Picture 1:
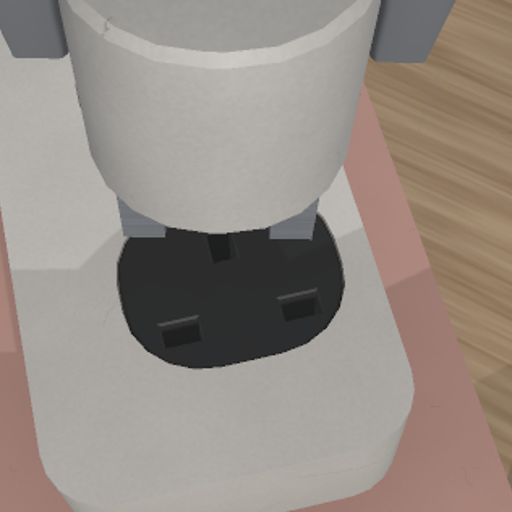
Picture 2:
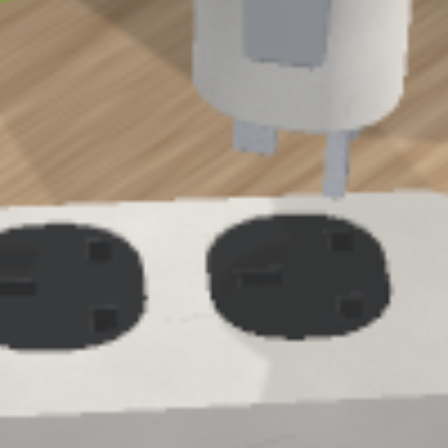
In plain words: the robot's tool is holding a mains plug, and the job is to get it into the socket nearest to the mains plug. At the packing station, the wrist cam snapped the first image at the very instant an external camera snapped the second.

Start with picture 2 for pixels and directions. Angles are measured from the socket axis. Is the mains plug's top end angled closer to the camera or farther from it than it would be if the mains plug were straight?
It's angled farther from the camera.

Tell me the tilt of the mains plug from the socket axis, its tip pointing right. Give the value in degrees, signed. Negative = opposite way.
-3

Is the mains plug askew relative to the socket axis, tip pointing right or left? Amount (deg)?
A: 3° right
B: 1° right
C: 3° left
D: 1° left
C

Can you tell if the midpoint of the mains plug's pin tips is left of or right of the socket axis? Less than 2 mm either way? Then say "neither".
neither

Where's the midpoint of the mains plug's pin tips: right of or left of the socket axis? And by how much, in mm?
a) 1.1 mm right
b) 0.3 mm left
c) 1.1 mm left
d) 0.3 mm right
c

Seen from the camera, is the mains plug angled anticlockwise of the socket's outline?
No
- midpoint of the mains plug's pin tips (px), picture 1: (218, 174)
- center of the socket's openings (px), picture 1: (229, 274)
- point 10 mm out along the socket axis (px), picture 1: (226, 245)
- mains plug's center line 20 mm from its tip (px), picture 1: (219, 92)
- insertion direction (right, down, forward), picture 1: [0.06, 0.39, 0.92]
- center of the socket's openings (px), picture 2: (298, 274)
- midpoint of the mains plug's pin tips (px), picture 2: (293, 153)
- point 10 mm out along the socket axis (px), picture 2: (298, 234)
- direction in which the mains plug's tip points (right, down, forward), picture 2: [-0.13, 0.77, 0.62]
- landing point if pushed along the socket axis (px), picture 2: (293, 274)
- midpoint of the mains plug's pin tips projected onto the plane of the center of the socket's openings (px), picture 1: (227, 269)

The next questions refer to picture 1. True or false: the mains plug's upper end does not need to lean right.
true

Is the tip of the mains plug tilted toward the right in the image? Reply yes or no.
no

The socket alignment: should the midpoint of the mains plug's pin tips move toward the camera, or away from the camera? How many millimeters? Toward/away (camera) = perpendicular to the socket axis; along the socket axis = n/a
1.1 mm toward

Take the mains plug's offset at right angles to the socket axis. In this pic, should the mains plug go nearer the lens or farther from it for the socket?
Nearer
